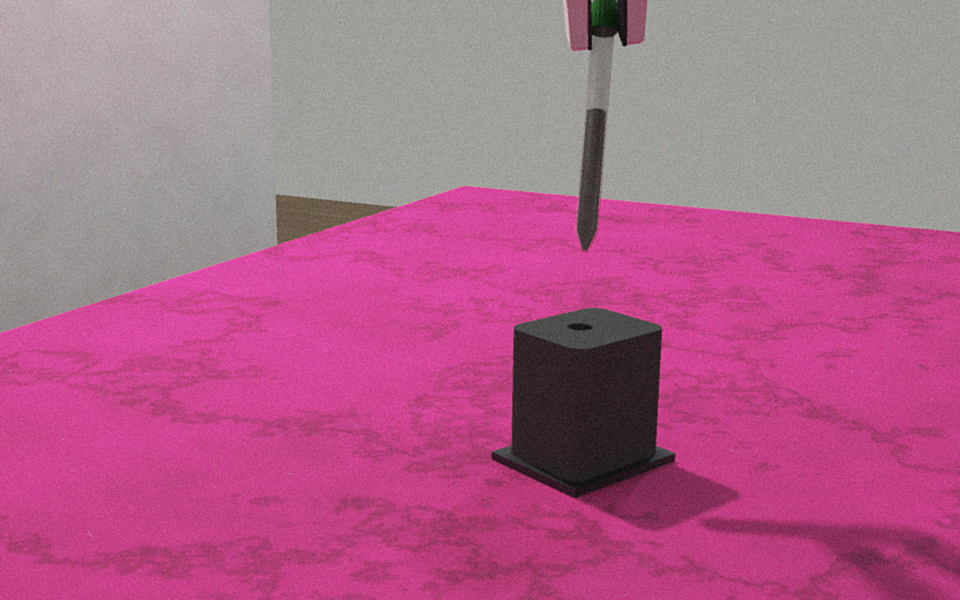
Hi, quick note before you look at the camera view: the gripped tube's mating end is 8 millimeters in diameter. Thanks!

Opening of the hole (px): (580, 326)
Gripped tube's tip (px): (584, 252)
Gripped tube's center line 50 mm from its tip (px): (596, 115)
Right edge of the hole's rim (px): (593, 327)
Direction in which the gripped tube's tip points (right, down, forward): [-0.10, 0.97, -0.23]
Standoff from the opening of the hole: 27.6 mm
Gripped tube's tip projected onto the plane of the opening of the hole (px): (582, 330)

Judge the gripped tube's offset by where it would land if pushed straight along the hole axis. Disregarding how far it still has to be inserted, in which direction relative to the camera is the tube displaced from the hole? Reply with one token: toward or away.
toward

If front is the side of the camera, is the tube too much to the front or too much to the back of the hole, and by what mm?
Too much to the front, 4.2 mm.

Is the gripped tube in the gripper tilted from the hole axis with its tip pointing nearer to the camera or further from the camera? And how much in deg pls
Nearer, 29°

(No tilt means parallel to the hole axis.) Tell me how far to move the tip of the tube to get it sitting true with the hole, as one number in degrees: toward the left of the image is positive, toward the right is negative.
-3°
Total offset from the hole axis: 4.3 mm
